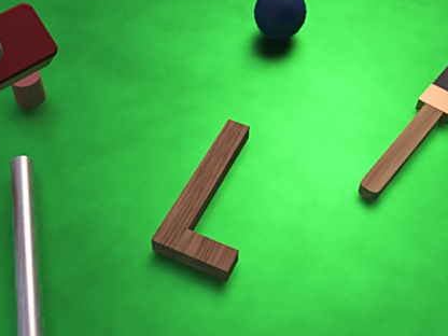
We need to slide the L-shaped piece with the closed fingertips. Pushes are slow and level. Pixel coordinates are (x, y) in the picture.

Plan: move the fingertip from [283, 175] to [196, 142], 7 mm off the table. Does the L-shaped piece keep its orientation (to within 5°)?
No

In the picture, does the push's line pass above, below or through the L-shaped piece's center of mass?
Above it

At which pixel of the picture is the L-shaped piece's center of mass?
[204, 200]
